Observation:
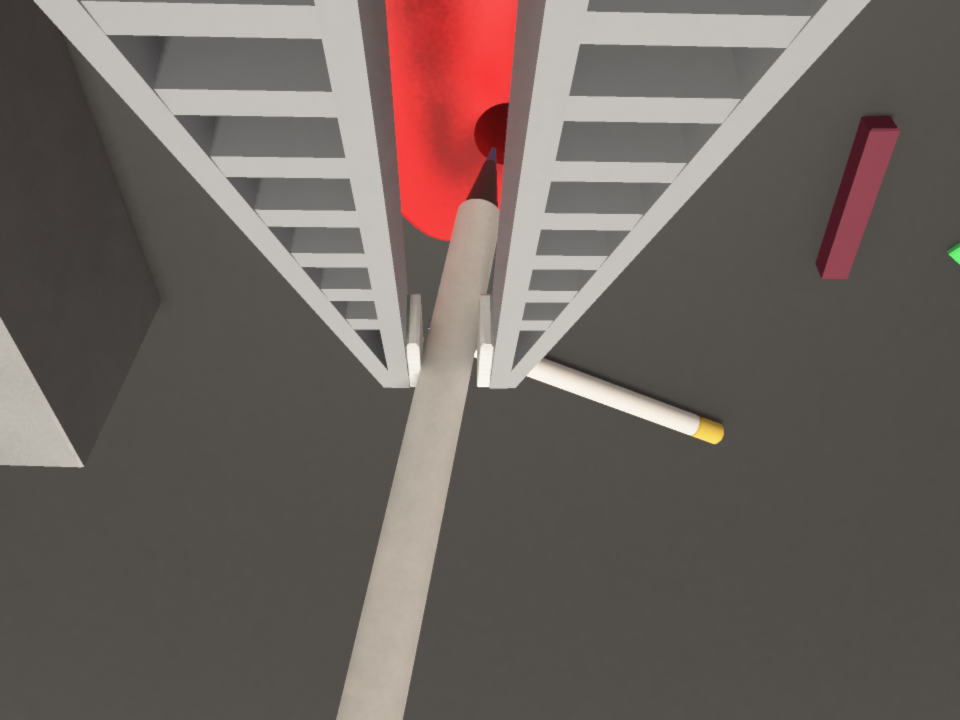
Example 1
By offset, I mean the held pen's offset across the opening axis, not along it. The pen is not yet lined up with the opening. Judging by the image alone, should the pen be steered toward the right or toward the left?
Toward the right

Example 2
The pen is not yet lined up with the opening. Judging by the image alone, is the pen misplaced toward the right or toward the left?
Toward the left

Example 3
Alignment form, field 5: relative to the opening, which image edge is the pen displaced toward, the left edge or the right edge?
Left edge

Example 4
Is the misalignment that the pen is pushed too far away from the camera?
No

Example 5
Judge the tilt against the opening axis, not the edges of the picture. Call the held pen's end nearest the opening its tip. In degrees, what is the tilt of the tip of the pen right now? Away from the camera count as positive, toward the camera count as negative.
-11.2°

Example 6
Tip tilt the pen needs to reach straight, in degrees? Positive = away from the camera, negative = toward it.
+11.2°

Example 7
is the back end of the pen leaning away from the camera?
yes

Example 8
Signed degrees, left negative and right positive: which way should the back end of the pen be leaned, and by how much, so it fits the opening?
+6.9°

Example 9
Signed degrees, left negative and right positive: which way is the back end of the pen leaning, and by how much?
-6.9°
